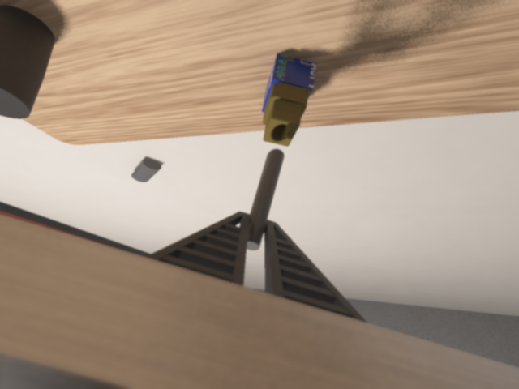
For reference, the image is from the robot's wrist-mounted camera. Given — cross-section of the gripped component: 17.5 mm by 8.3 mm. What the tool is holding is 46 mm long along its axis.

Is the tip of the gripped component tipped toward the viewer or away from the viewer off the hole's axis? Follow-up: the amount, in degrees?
0.4 degrees away
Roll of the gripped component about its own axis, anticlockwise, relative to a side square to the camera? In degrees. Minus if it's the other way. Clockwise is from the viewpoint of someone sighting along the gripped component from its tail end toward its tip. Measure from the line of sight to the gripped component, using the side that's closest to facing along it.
-5.1
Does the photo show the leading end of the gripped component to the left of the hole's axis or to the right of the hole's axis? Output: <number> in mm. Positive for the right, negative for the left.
-0.6
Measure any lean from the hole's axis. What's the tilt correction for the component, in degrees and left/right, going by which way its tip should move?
5.8° left
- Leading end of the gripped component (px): [275, 157]
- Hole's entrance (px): [280, 133]
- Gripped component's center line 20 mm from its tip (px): [264, 194]
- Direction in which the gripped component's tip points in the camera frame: [0.26, -0.90, 0.35]
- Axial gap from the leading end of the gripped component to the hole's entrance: 13.6 mm
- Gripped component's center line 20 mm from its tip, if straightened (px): [269, 195]
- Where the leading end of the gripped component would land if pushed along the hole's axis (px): [279, 132]
